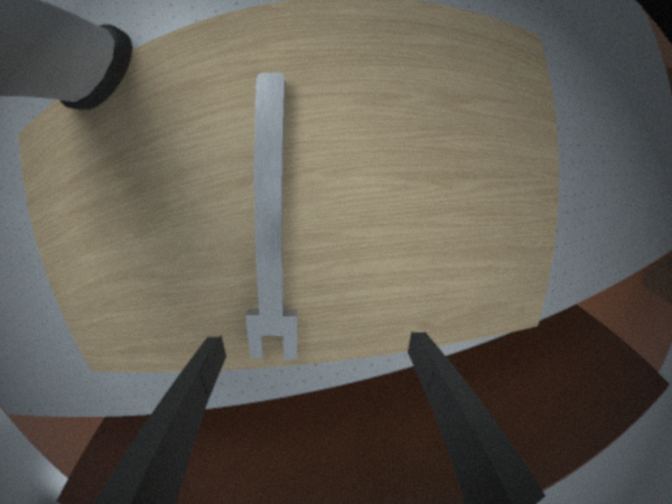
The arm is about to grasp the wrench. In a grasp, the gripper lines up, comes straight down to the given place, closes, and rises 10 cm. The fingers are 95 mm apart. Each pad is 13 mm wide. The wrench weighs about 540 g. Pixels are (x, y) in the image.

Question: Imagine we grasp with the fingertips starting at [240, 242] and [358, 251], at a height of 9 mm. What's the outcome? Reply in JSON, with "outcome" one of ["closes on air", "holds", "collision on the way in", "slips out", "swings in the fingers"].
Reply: {"outcome": "holds"}
